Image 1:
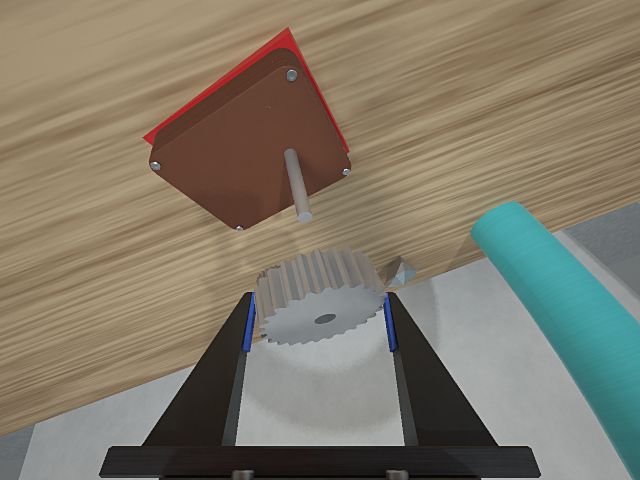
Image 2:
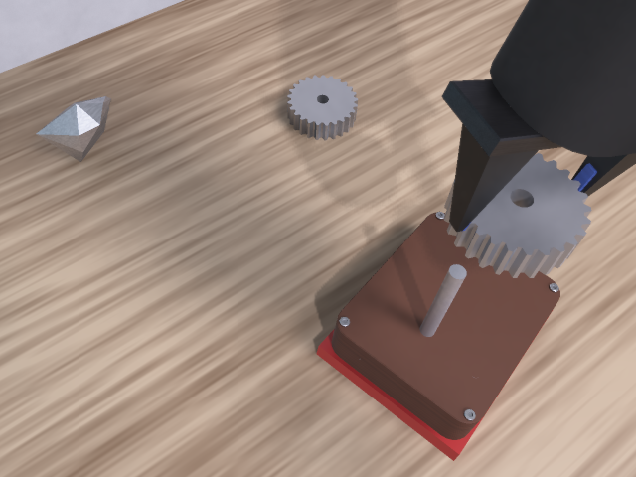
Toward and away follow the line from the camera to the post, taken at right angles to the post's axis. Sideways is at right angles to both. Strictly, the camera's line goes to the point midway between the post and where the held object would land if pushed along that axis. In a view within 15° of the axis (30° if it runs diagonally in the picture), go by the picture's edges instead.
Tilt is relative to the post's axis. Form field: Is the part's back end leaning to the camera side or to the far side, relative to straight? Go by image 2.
The back end leans 3° to the camera side.
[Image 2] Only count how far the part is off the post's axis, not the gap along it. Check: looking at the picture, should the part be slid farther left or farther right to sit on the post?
Farther left
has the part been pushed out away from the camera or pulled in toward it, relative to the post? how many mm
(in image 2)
pulled in toward the camera, 1.7 mm
